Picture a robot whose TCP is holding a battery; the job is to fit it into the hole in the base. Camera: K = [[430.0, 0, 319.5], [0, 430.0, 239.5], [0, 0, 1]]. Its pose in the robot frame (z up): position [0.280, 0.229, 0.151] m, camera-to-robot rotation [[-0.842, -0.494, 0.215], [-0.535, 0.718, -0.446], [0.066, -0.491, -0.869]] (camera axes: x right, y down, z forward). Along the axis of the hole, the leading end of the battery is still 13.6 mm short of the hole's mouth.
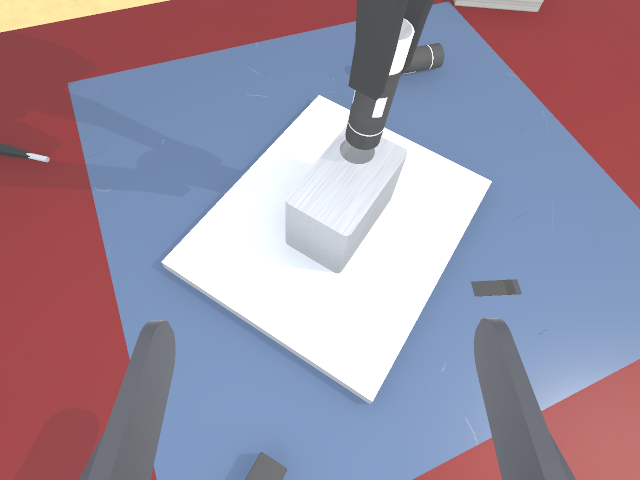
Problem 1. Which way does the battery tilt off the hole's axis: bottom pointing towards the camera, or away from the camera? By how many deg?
2.0° towards

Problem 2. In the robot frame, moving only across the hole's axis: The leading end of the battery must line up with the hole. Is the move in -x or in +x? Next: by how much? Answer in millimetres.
1.9 mm +x

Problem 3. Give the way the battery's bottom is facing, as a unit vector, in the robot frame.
[0.02, 0.05, -1.00]

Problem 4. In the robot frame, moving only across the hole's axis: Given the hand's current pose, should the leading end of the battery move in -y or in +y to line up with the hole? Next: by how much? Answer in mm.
0.9 mm -y

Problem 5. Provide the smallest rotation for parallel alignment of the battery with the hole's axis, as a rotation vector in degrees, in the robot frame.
[-3, 1, 0]

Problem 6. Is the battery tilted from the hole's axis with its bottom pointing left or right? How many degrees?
1.9° left

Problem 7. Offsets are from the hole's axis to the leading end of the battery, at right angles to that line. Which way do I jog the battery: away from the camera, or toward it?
away

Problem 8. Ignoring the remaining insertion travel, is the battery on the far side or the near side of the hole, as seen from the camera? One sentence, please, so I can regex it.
It is on the near side.

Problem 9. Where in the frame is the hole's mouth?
(357, 150)

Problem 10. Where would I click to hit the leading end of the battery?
(362, 137)

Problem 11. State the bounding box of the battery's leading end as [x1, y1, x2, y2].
[345, 124, 379, 150]

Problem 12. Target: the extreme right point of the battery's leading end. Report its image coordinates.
(379, 141)

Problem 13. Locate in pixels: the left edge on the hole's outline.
(340, 146)

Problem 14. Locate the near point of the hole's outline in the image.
(354, 163)

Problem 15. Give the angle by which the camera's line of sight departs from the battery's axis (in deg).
45.9

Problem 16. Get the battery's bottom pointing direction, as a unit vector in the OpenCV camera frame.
[-0.11, 0.51, 0.85]

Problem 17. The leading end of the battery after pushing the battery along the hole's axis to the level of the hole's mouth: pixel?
(359, 152)

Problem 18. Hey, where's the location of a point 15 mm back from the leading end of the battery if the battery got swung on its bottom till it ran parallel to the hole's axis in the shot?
(366, 118)
